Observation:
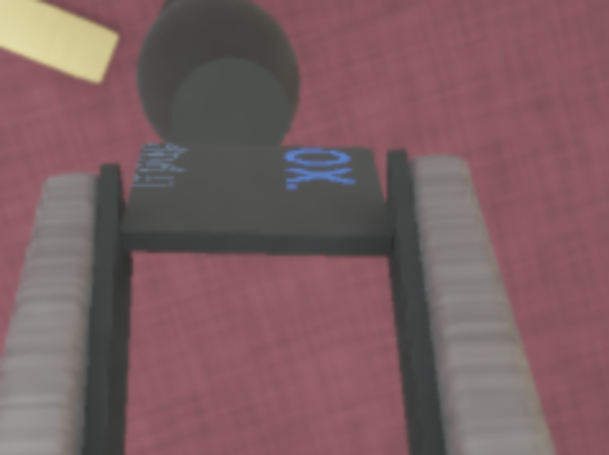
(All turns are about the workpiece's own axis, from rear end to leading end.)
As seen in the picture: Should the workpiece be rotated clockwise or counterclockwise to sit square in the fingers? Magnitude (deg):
counterclockwise, 4.2 degrees
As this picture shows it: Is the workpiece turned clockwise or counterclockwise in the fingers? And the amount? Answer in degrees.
clockwise, 4.2 degrees
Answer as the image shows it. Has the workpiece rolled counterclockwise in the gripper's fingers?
no
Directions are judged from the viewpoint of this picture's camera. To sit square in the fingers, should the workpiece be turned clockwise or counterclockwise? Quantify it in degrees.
counterclockwise, 4.2 degrees
